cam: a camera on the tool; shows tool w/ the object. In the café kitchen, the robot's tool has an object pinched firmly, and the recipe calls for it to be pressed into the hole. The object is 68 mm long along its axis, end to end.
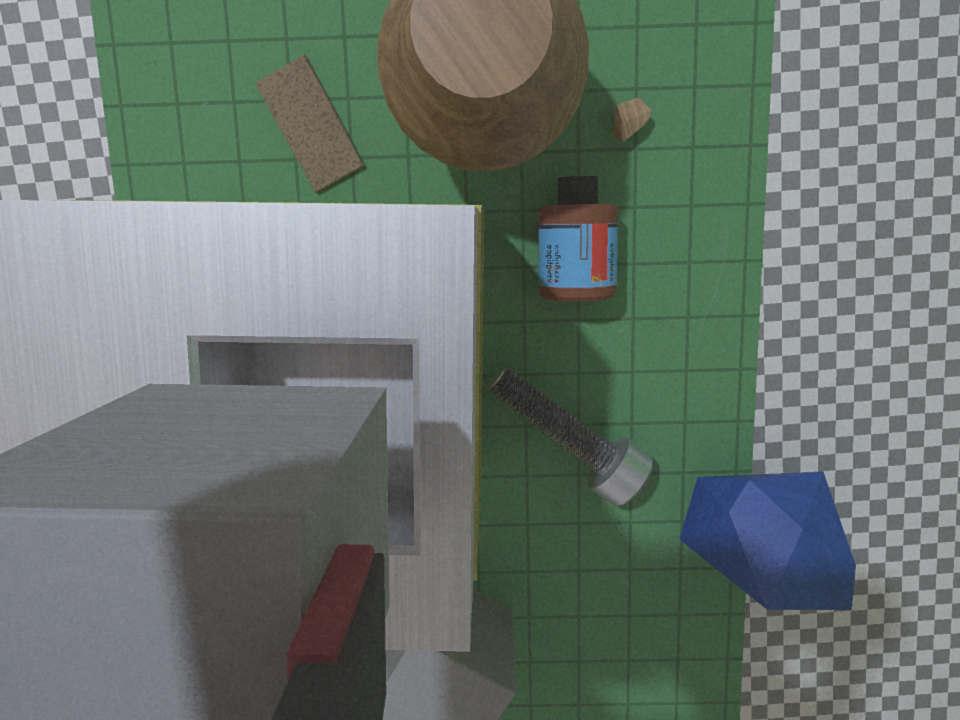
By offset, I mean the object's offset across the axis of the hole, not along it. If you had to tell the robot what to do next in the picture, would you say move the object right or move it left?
I'd say move it left.
